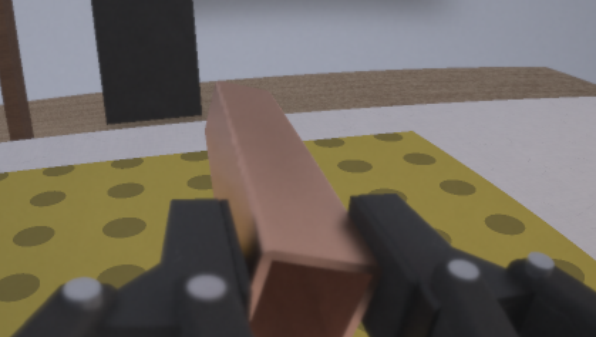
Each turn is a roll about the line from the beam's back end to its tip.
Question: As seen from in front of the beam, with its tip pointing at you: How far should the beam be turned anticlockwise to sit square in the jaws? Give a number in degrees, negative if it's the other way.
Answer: -11
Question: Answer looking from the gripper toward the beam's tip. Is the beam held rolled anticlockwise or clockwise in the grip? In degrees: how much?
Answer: clockwise, 11°
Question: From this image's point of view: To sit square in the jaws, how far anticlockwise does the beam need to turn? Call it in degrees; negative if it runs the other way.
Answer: +11
